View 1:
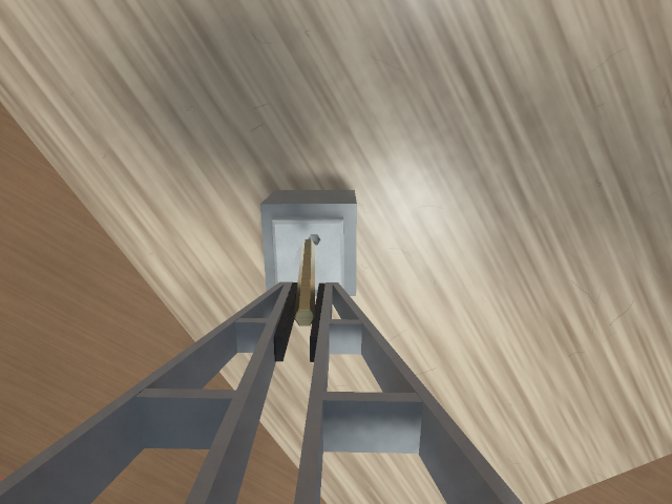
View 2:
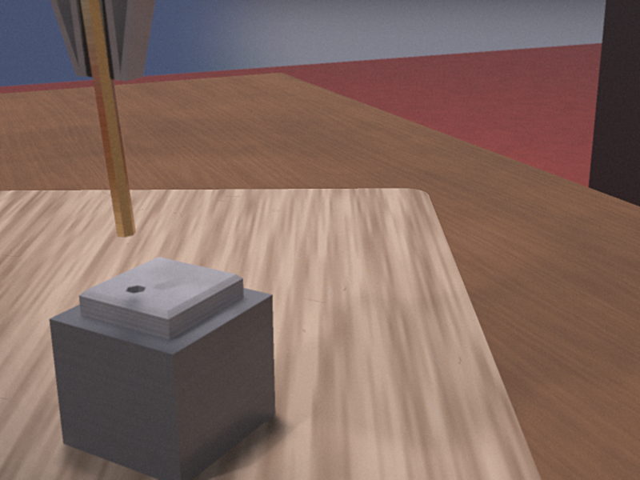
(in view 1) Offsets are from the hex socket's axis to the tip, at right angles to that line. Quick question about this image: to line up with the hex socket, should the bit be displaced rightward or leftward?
It should be displaced rightward.

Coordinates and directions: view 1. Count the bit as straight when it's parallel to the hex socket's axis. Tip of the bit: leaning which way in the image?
Left

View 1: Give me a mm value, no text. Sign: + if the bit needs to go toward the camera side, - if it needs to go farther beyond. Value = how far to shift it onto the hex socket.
-2.4

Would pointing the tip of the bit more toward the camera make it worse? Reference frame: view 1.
No
